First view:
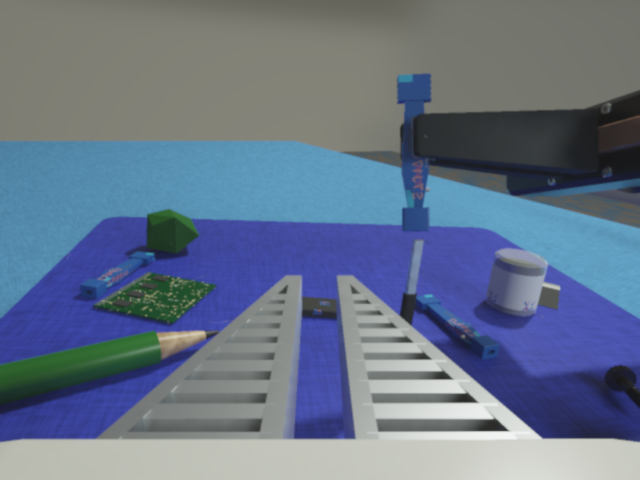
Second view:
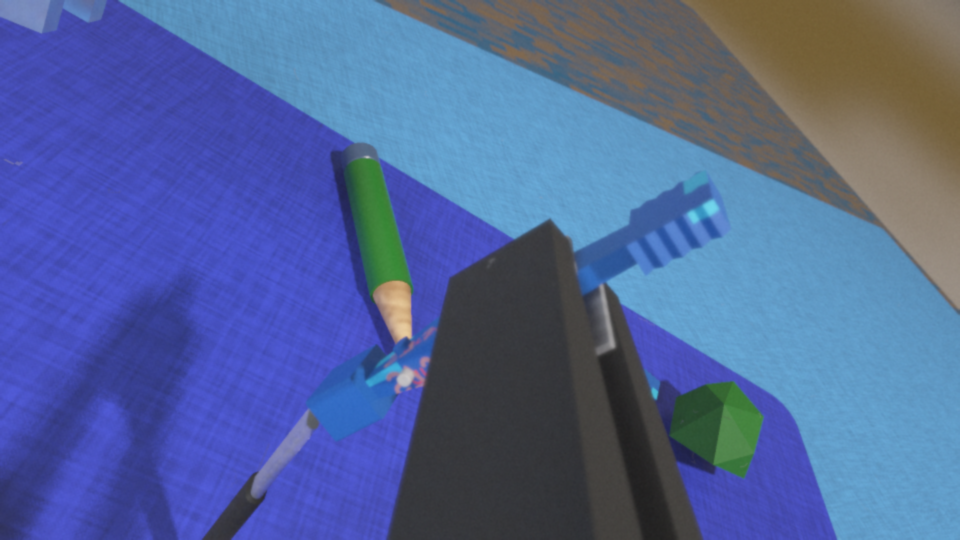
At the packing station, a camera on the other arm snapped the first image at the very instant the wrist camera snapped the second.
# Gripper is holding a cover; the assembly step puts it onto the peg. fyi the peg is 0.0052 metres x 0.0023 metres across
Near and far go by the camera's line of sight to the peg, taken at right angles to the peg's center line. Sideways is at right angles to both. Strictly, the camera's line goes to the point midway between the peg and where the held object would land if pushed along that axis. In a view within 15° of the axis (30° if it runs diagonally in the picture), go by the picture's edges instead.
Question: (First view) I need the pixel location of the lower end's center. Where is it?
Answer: (415, 231)
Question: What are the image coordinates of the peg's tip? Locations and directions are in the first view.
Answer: (418, 240)
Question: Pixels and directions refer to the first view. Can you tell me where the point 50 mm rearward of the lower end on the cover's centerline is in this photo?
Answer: (414, 121)
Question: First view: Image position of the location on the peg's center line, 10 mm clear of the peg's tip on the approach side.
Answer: (421, 219)
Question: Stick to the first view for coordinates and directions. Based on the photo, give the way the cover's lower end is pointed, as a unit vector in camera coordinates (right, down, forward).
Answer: [0.01, 1.00, 0.00]
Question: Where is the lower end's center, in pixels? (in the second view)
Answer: (334, 404)
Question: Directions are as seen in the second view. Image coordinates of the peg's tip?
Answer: (314, 416)
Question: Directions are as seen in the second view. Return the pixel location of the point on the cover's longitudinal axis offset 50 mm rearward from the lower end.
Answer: (581, 270)
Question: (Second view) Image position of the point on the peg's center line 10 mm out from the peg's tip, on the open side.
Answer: (339, 385)
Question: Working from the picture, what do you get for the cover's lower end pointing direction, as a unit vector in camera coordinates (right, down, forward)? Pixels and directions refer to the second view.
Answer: [-0.79, 0.46, 0.40]
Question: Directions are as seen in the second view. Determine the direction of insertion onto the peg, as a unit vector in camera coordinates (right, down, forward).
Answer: [-0.54, 0.63, 0.55]
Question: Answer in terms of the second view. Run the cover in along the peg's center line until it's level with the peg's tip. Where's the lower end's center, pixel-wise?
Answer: (325, 415)
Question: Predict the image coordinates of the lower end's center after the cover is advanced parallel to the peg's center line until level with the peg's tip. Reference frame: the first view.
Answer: (414, 238)
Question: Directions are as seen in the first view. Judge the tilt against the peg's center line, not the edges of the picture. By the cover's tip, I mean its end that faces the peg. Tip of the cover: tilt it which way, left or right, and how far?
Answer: 9.3° to the left
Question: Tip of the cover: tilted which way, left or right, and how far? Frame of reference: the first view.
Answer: 9.3° to the right
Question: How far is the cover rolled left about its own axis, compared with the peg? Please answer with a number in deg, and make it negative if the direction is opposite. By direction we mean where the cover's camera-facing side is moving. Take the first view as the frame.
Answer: 21.6
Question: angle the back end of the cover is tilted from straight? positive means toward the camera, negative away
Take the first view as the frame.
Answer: -17.0°
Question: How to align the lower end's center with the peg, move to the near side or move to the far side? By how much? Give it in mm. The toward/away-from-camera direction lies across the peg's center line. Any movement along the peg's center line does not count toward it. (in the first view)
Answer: near side, 1.1 mm
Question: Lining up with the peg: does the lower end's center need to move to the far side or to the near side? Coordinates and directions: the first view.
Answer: near side
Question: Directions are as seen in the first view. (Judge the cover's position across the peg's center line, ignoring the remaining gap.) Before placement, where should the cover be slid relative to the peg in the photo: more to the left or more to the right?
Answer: It should be slid more to the right.
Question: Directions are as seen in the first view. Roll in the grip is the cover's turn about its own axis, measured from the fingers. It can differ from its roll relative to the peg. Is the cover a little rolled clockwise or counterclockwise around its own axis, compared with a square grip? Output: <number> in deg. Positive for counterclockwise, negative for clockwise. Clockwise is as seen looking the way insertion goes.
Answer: -21.6
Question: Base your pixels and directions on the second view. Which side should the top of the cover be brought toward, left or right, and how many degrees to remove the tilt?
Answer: Left, 17.9°
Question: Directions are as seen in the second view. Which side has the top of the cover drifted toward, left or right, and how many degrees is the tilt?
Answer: Right, 17.9°
